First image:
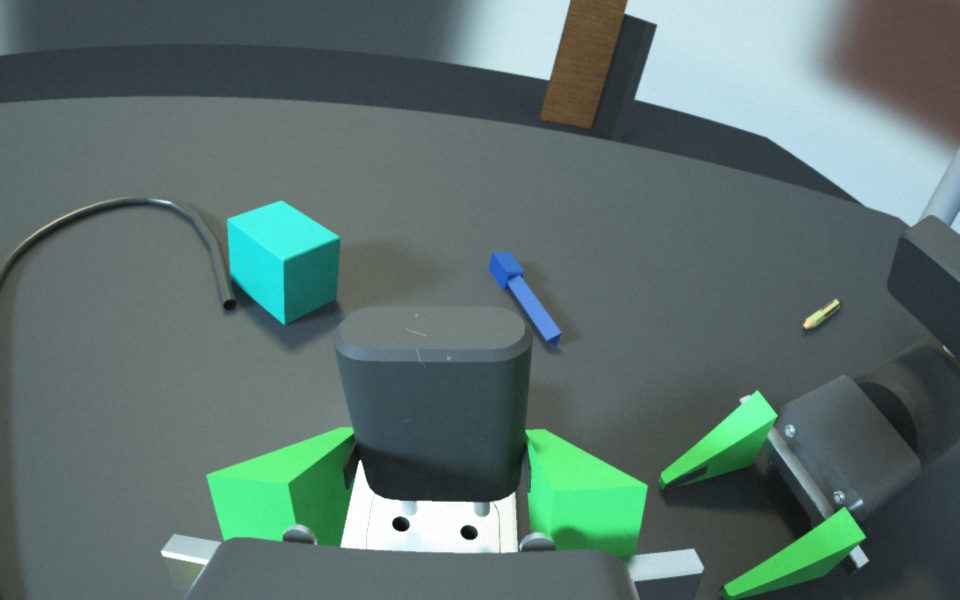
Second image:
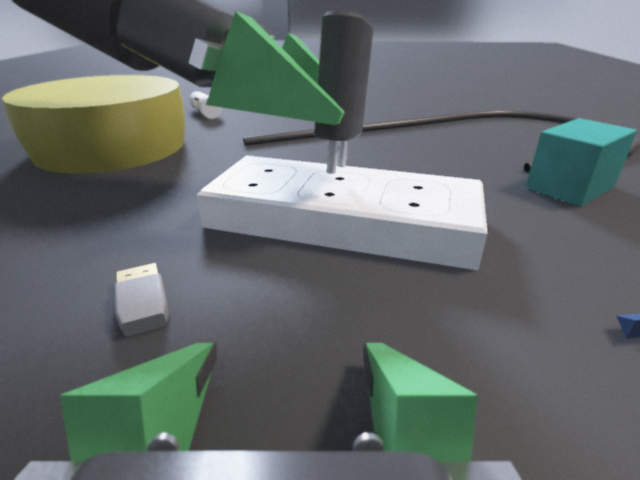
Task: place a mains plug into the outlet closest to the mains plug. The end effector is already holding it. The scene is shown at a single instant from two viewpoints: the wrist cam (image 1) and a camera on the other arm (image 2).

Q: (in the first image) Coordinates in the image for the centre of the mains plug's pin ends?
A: [446, 511]

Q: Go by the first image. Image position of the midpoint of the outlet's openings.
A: [435, 528]

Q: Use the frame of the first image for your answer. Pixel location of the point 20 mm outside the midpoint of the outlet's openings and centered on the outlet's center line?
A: [446, 490]

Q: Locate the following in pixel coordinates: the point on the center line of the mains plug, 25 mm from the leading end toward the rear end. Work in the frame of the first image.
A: [440, 452]

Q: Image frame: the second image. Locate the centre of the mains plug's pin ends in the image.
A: [336, 170]

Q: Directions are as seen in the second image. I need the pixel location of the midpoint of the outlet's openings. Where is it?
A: [334, 186]

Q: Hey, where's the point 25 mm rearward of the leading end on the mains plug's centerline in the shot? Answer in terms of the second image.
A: [341, 113]

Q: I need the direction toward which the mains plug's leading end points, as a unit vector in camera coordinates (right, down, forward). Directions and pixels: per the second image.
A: [-0.08, 0.94, 0.35]

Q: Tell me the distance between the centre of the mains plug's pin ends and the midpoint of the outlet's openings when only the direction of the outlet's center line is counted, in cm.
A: 0.87

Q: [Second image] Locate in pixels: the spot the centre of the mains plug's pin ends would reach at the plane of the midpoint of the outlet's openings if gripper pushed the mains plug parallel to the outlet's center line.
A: [335, 187]

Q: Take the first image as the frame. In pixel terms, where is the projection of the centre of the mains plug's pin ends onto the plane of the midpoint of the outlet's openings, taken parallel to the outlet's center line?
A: [441, 526]

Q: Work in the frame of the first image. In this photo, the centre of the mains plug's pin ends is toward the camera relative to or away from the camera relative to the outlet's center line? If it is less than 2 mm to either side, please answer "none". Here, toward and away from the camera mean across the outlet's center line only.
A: none

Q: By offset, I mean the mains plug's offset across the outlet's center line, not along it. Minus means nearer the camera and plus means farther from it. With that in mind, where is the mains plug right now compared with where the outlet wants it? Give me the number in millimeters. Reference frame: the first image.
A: +1.1 mm

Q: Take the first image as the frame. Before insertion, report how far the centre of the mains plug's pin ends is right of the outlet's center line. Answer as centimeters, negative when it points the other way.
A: 0.14

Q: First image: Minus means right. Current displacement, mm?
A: -1.4 mm

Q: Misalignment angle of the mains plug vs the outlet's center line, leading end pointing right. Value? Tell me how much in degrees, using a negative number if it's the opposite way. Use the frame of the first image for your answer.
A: 11.7
